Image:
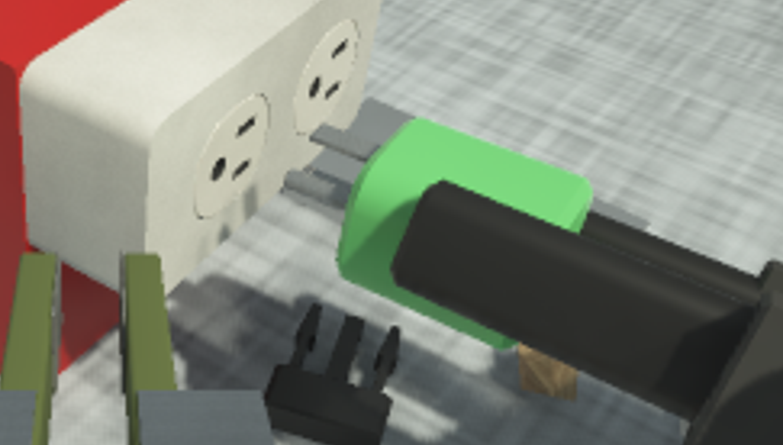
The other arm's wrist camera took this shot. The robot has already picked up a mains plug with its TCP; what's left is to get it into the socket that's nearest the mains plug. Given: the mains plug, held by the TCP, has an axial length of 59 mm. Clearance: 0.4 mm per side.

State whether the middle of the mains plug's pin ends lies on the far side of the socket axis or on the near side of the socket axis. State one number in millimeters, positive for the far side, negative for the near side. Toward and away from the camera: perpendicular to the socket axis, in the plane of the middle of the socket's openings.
-9.0

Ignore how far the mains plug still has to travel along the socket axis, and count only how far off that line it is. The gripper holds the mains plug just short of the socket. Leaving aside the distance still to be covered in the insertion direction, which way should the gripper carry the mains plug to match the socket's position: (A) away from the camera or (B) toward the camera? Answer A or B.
A

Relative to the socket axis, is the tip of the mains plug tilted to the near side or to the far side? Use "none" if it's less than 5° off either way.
none

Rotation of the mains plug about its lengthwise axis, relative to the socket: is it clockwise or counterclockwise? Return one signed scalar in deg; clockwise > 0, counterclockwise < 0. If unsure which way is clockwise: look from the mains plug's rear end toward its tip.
1

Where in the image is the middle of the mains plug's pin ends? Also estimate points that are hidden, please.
[300, 165]

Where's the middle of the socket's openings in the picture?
[232, 157]

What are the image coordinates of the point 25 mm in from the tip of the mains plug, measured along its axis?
[402, 207]

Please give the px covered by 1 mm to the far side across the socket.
1.7

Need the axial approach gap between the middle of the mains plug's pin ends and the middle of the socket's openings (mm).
19.9 mm

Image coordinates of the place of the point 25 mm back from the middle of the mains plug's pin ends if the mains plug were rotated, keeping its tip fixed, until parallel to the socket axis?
[400, 209]

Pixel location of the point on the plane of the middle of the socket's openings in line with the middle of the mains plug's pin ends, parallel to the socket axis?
[226, 132]
